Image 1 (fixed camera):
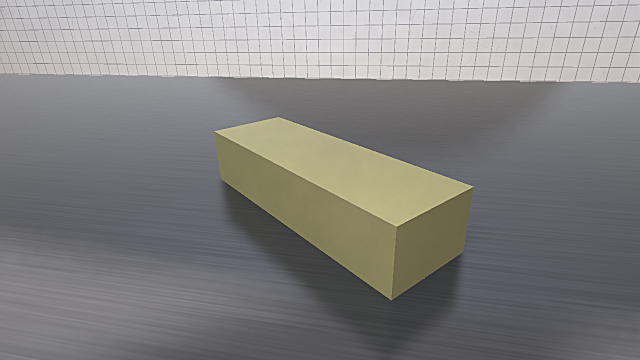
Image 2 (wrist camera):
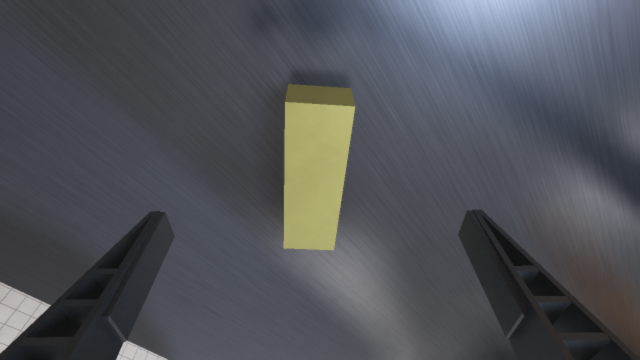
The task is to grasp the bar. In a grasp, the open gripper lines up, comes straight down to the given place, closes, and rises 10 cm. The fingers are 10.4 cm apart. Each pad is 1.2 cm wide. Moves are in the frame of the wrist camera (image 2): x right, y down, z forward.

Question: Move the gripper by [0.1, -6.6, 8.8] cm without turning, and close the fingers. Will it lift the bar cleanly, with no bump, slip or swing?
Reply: Yes

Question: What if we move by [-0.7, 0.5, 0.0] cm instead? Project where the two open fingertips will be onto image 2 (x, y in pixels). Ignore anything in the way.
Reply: [149, 237] and [440, 236]

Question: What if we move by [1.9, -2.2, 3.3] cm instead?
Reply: [244, 166] and [471, 166]

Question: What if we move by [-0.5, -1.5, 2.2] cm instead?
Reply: [184, 182] and [428, 181]

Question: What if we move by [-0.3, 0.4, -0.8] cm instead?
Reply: [151, 240] and [463, 238]

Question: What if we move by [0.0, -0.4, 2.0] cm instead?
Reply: [193, 207] and [440, 205]

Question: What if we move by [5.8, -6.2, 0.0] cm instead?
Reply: [334, 51] and [623, 51]

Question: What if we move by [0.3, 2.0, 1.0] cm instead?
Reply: [190, 272] and [458, 270]

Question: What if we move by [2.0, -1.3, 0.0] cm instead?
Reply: [228, 188] and [518, 187]
